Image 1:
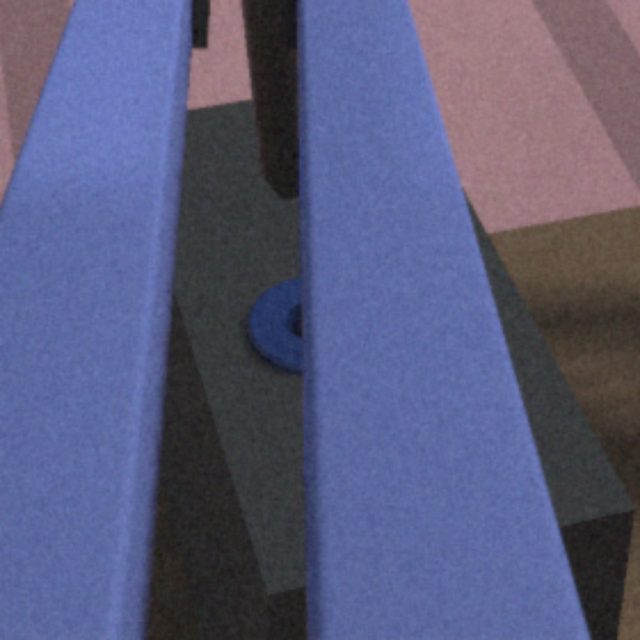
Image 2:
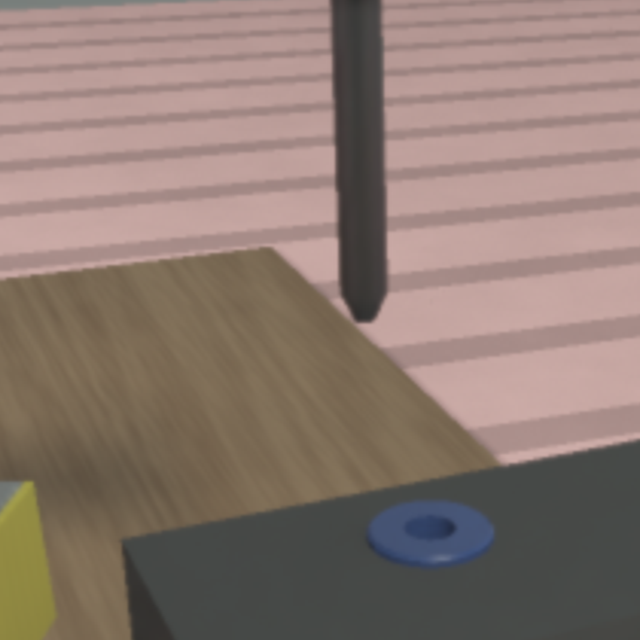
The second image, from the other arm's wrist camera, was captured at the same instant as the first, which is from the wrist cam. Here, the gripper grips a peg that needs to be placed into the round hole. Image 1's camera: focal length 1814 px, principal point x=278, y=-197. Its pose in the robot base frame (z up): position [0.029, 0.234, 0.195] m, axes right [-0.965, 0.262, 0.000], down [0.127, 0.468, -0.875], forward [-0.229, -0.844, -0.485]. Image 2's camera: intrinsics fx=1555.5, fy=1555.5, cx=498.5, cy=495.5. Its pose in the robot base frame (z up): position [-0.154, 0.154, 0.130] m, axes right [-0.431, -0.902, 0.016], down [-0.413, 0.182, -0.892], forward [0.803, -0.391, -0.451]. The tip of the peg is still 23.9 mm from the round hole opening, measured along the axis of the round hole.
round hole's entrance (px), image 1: x=311, y=320
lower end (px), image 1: x=288, y=192
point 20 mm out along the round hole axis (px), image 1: x=313, y=179
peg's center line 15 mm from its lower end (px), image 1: x=275, y=72
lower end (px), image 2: x=364, y=320
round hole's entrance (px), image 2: x=430, y=527
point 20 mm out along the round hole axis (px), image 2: x=429, y=360
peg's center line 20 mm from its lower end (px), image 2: x=359, y=127
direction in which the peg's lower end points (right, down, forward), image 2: [-0.01, 0.93, 0.37]
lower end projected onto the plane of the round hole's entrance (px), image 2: x=369, y=521
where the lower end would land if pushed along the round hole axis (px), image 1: x=288, y=365
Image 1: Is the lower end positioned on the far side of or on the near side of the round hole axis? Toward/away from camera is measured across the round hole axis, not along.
near side
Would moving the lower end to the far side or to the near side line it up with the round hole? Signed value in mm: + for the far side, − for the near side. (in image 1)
6.5
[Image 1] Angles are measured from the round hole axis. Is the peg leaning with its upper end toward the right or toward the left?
Its upper end is leaning toward the left.
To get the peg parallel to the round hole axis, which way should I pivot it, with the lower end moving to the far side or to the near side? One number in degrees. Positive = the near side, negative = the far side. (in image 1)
-0.3
